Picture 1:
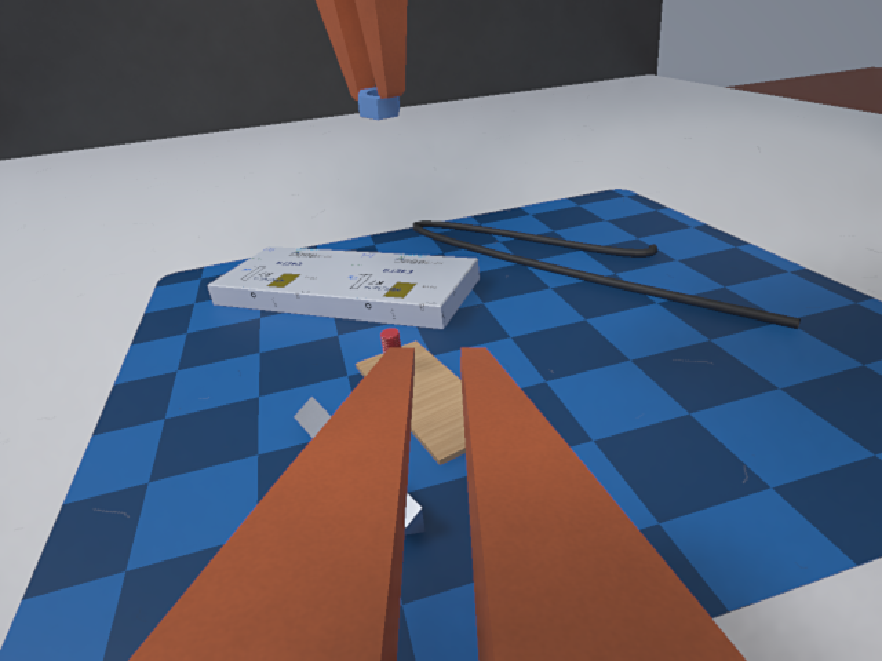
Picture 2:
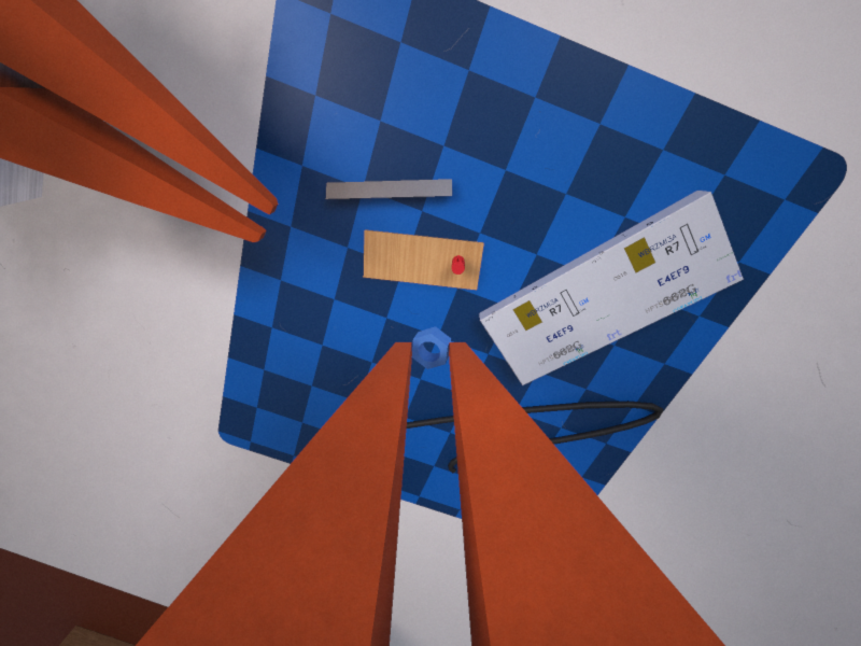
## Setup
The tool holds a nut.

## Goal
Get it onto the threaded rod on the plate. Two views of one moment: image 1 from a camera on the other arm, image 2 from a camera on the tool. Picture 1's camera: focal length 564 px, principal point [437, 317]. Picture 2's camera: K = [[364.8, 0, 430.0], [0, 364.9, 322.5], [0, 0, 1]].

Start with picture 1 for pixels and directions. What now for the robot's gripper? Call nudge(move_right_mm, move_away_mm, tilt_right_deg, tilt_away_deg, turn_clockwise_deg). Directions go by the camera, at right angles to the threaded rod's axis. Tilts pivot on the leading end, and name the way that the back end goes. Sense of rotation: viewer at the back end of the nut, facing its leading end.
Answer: nudge(-9.0, 4.5, -4, 9, 0)
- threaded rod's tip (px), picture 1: [389, 332]
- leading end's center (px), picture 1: [380, 113]
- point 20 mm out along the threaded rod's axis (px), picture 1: [382, 289]
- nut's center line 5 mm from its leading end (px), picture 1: [379, 98]
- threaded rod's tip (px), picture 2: [458, 268]
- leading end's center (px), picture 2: [433, 343]
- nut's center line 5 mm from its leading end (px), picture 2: [430, 349]
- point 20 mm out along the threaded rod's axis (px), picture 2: [457, 278]
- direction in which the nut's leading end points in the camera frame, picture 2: [0.25, -0.38, 0.89]
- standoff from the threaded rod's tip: 86.7 mm
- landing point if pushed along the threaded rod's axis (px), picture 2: [444, 278]
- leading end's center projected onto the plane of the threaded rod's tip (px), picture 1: [412, 334]
